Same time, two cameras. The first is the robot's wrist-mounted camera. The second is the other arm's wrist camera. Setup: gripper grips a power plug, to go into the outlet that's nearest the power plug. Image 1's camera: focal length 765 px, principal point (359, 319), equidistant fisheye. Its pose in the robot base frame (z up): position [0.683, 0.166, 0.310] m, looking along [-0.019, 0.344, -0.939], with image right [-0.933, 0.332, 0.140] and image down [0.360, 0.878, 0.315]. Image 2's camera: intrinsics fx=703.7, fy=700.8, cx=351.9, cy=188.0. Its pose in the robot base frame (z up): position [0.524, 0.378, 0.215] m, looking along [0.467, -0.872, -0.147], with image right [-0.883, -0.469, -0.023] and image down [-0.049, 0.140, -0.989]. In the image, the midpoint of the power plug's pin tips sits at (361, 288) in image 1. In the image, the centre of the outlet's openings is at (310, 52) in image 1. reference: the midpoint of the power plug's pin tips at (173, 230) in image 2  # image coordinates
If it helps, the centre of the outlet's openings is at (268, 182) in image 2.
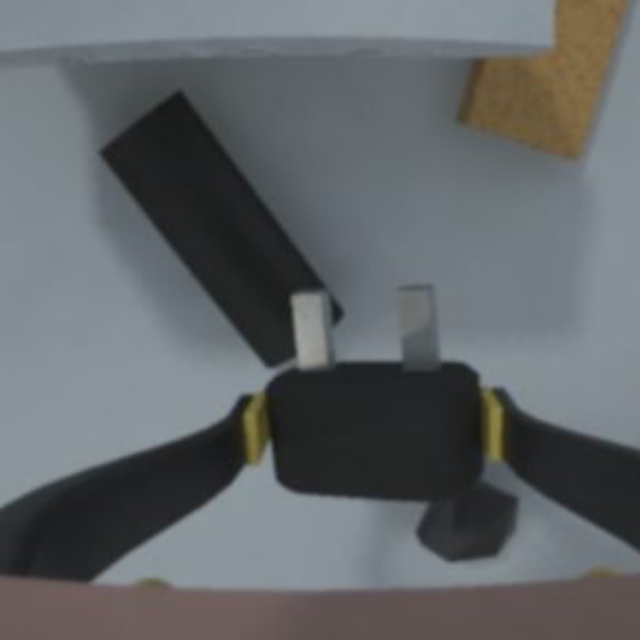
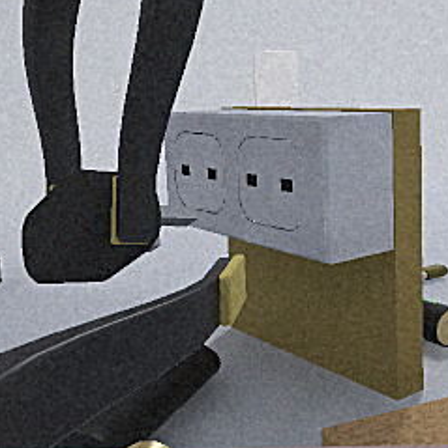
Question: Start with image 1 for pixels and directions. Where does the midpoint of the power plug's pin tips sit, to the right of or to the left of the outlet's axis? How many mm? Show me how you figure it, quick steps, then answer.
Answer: Leading end at (361, 288), outlet at (310, 52)
Gap along the axis ≈ 44.4 mm
Pushed straight in, it lands at (364, 53)
Its miss has a component of 53.5 px to the right
Scale that way ≈ 5.74 px/mm
Offset = 53.5 / 5.74 = 9.3 mm
Answer: Right, 9.3 mm

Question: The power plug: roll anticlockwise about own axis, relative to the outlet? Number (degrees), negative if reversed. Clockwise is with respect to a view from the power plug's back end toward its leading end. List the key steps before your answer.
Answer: Across its leading end, its midline runs from (296, 291) to (431, 285)
Matched to the outlet, that would run from (288, 296) to (432, 280)
So it's rolled about 30° anticlockwise
Answer: 30

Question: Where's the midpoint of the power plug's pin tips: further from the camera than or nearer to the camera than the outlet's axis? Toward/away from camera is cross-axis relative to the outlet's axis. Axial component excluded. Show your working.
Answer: Image 1: leading end at (361, 288), outlet at (310, 52)
Image 2: leading end at (173, 230), outlet at (268, 182)
Let g be the gap along the axis, d the offset away from image 1's camera, and s the offset to the right in image 1
s ≈ 9.3 mm
In image 1 it looks 44.7 mm out along the axis: 1.0 g + 0.03 d = 44.7
In image 2 it looks 11.1 mm across the axis (down is positive): 1.0 d + 0.05 s = 11.1
Solving: g = 44.4 mm, d = 10.6 mm
Answer: Further

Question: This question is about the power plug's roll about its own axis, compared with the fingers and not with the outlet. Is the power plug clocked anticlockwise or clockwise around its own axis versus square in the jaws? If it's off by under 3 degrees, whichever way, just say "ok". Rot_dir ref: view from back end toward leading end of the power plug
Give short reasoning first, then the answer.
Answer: Across its leading end, its midline runs from (296, 291) to (431, 285)
Square in the fingers, that would run from (288, 295) to (434, 281)
So it's rolled about 22° anticlockwise
Answer: Anticlockwise

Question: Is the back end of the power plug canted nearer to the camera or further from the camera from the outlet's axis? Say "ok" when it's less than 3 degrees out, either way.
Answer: Nearer

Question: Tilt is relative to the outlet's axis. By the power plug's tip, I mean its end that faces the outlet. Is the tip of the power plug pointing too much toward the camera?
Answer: No

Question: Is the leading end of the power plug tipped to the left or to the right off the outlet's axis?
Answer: Left

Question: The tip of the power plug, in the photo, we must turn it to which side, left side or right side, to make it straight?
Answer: right
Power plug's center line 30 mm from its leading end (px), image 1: (375, 437)
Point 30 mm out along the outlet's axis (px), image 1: (310, 225)
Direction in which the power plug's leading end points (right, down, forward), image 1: [-0.09, -0.98, -0.15]
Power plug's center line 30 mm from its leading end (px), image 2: (82, 228)
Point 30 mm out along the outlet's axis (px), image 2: (195, 192)
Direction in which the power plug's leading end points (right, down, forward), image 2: [0.68, 0.06, 0.73]
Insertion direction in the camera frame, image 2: [0.74, -0.11, 0.66]
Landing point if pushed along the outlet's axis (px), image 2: (286, 211)
